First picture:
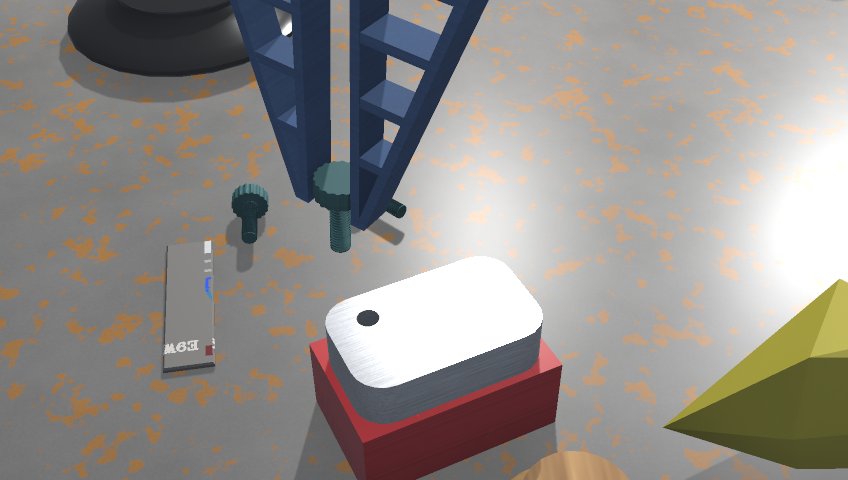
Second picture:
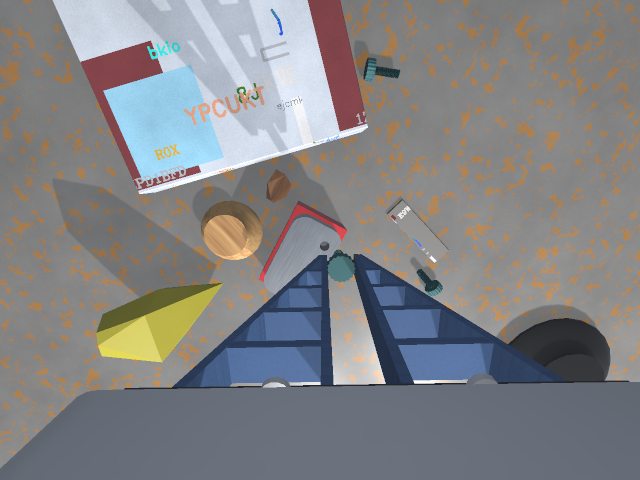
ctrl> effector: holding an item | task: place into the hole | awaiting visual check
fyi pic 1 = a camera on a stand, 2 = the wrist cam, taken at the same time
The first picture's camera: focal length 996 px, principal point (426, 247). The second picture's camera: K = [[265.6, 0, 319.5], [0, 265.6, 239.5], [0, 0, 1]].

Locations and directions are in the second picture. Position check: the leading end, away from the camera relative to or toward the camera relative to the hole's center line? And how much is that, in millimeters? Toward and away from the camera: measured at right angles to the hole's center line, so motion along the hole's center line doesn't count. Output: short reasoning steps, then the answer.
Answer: The second picture: leading end at (338, 254), hole at (324, 246)
The first picture: leading end at (340, 246), hole at (368, 318)
Let g be the gap along the axis, d the offset away from the second picture's camera, and s the offset to the right in the second picture
s ≈ 6.8 mm
In the second picture it looks 6.7 mm out along the axis: 0.27 g + 0.96 d - 0.07 s = 6.7
In the first picture it looks 20.6 mm out along the axis: 0.69 g + 0.67 d + 0.27 s = 20.6
Solving: g = 27.4 mm, d = -0.2 mm
Final answer: Toward, 0.2 mm
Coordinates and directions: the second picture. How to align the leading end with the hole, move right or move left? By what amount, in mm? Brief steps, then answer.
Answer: Leading end at (338, 254), hole at (324, 246)
Gap along the axis ≈ 27.2 mm
Pushed straight in, it lands at (333, 242)
Its miss has a component of 9.7 px right
Scale that way ≈ 1.43 px/mm
Offset = 9.7 / 1.43 = 6.8 mm
Final answer: Left, 6.8 mm
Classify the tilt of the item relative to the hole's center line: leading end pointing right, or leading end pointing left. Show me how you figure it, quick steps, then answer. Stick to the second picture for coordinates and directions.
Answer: Leading end at (338, 254)
20 mm back along its center line: (340, 266)
If it were straight, that would be at (342, 265)
The difference has a component of 2.5 px left
At about 1.9 px/mm, that's 2.5 / 1.9 = 1.3 mm
Its back end leans asin(1.3 / 20) = 4° that way, so its leading end points right
Final answer: Right
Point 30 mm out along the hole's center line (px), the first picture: (363, 243)
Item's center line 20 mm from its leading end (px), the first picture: (340, 191)
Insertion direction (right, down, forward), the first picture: [0.01, 0.74, 0.67]
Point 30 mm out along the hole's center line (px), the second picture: (328, 259)
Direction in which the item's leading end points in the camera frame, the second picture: [0.01, -0.26, 0.97]
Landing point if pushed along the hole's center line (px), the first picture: (346, 313)
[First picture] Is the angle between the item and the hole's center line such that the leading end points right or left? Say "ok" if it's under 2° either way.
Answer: Left
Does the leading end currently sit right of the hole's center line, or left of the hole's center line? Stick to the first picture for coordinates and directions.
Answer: Left
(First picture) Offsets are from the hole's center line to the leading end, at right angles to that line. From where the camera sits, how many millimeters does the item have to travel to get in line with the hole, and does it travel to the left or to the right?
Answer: 6.3 mm, to the right
